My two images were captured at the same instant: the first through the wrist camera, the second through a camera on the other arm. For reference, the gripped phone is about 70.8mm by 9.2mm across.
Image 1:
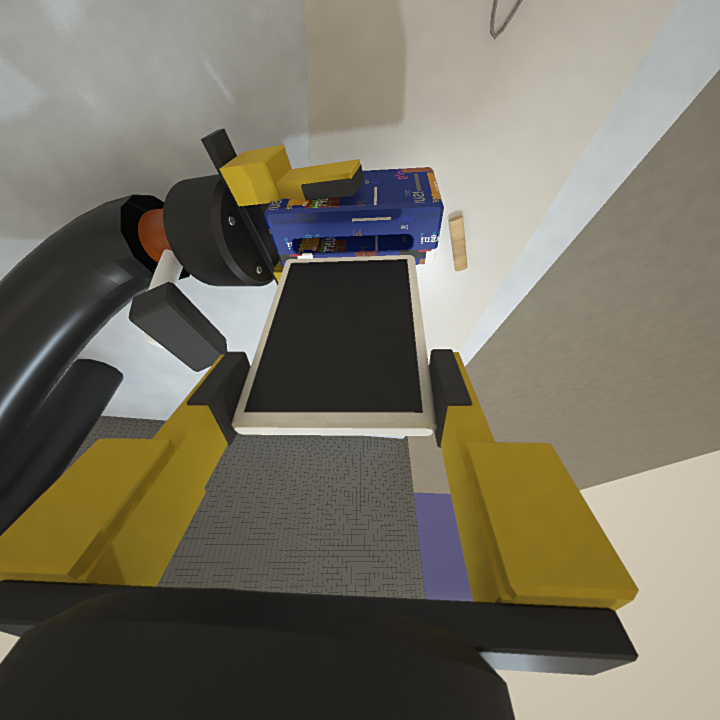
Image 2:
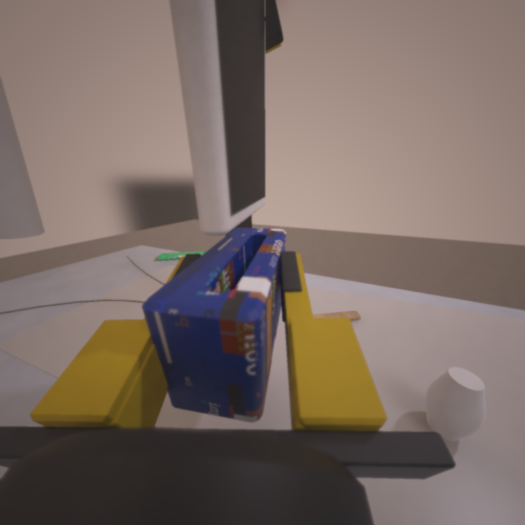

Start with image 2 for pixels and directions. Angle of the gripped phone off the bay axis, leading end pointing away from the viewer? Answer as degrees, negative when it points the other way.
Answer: 0
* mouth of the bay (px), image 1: (351, 244)
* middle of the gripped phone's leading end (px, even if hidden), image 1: (349, 263)
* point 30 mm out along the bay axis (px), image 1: (348, 276)
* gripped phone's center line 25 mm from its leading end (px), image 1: (346, 292)
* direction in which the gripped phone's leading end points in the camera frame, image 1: [0.03, -0.81, 0.59]
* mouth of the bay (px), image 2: (245, 252)
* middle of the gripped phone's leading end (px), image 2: (243, 215)
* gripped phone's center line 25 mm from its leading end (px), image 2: (240, 151)
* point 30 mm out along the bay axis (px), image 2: (242, 186)
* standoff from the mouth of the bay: 17.9 mm
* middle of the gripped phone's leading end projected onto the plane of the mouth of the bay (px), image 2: (245, 252)
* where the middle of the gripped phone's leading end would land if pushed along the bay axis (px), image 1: (351, 244)
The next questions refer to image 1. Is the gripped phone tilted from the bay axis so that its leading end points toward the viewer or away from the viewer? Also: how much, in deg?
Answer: 0 degrees
